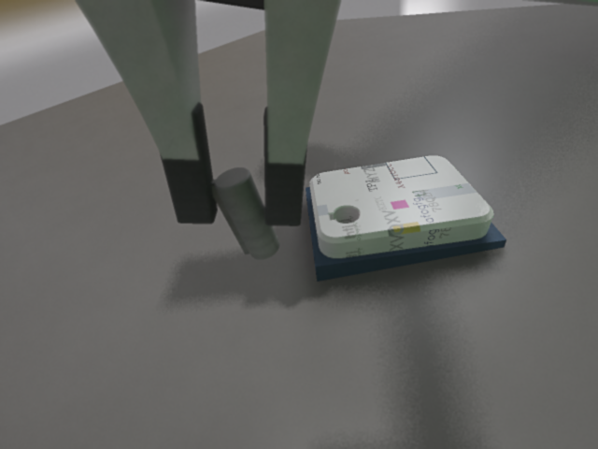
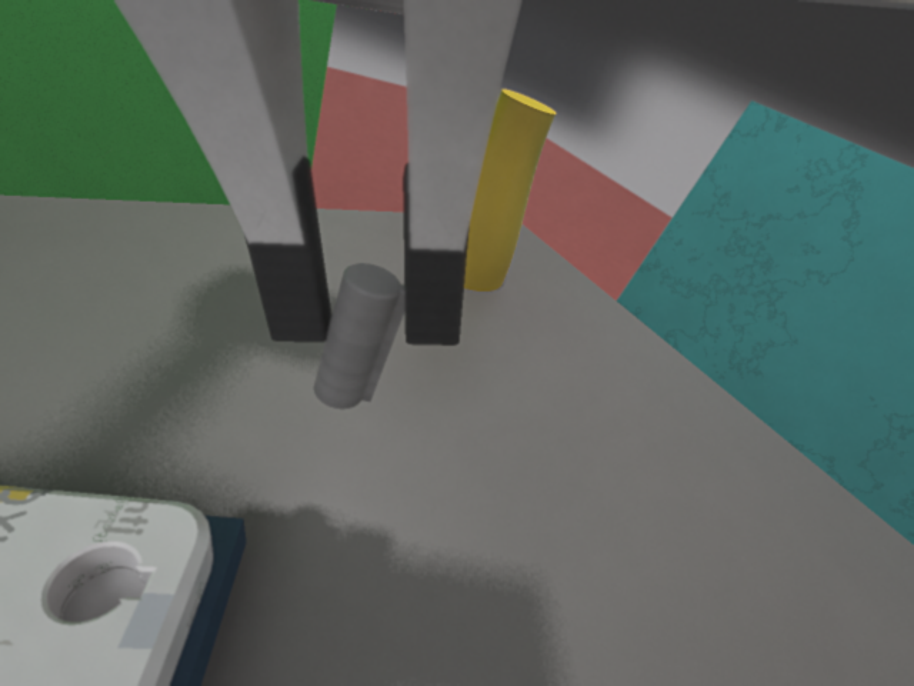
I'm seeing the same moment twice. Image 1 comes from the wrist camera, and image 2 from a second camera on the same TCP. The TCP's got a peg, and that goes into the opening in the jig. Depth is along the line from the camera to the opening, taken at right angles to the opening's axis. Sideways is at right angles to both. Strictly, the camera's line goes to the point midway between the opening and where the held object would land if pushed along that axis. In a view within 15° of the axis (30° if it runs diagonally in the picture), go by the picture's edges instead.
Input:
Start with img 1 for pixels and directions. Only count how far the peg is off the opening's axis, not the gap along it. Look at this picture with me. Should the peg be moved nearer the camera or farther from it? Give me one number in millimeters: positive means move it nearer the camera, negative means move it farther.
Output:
-30.5 mm
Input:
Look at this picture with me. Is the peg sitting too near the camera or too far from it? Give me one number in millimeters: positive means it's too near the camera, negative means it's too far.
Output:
+30.5 mm
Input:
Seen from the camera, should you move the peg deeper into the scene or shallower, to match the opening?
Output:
Deeper
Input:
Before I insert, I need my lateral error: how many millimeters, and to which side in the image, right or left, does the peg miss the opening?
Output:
31.1 mm, left
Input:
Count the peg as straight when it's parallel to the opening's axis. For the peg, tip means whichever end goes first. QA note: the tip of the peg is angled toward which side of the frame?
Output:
Right
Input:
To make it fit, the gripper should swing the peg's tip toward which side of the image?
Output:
Left
